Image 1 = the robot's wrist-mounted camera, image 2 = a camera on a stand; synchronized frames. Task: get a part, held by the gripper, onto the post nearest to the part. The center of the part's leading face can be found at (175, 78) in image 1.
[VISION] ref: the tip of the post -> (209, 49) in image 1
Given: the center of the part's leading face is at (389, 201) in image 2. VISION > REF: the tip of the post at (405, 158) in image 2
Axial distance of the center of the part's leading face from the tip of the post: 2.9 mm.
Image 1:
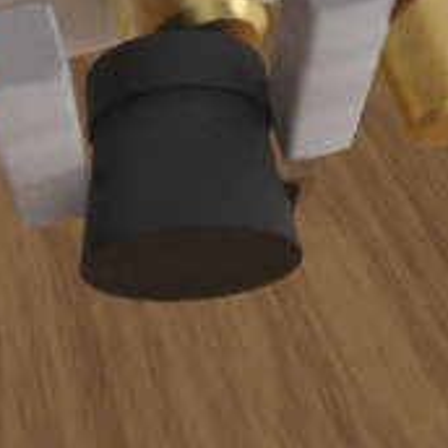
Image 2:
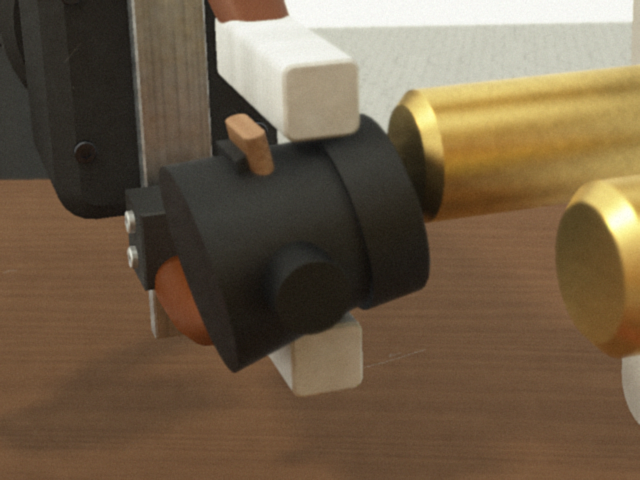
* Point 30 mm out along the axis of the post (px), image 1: (270, 224)
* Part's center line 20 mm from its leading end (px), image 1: (185, 200)
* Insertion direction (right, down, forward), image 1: [-0.28, -0.87, 0.41]
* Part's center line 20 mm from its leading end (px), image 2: (263, 246)
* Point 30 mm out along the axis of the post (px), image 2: (206, 182)
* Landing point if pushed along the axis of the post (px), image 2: (408, 199)
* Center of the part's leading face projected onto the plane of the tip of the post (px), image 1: (170, 62)
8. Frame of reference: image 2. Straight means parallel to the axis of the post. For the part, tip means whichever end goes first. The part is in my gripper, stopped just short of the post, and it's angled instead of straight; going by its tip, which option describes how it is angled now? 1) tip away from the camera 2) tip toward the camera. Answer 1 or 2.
2
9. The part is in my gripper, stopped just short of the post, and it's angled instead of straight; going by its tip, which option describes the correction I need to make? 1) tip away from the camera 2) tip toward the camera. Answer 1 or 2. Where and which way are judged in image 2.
1
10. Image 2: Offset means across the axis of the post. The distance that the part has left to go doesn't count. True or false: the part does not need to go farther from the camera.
True
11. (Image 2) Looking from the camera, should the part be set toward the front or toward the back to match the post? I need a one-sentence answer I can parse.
It should be set toward the front.
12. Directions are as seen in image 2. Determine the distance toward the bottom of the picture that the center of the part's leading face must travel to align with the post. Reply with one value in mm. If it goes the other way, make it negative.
-6
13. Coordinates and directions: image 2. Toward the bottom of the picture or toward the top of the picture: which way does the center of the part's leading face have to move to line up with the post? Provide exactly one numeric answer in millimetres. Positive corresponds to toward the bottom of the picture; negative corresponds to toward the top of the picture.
-6
